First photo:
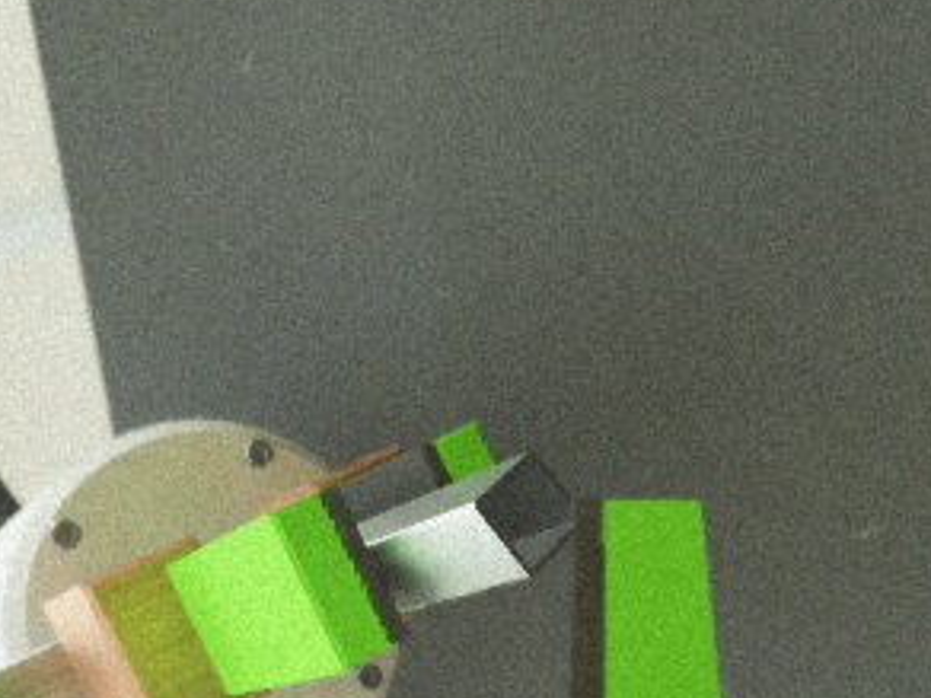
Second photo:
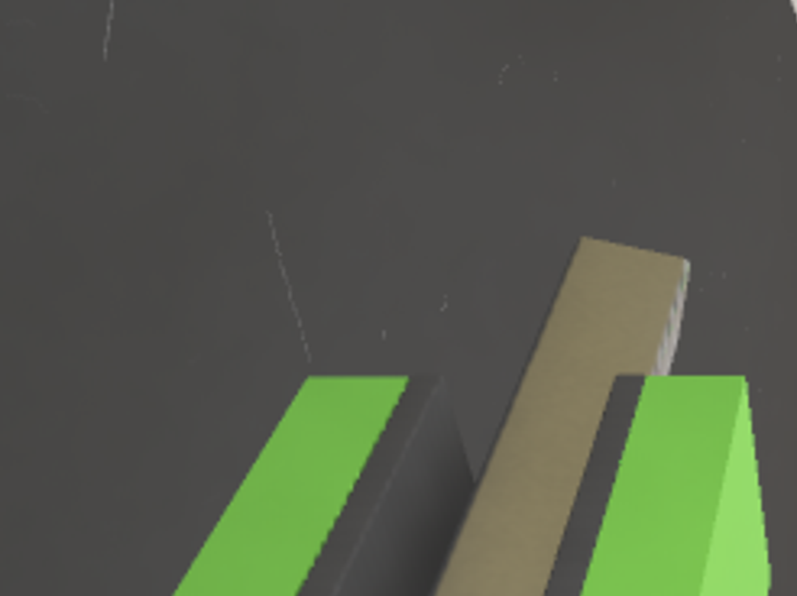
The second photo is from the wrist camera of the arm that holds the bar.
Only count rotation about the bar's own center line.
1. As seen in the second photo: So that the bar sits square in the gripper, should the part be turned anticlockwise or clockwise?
anticlockwise

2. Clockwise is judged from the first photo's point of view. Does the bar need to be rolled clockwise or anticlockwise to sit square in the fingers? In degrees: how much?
clockwise, 14.8 degrees
